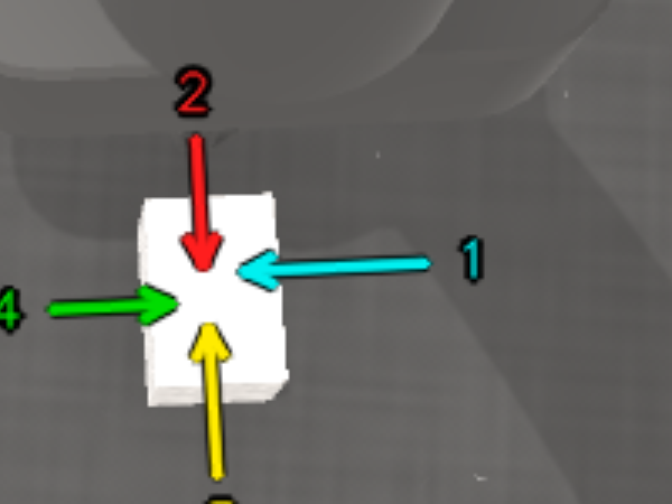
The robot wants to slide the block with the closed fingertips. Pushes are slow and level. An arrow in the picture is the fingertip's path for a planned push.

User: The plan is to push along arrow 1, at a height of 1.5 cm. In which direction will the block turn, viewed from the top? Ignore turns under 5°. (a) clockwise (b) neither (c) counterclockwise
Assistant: c
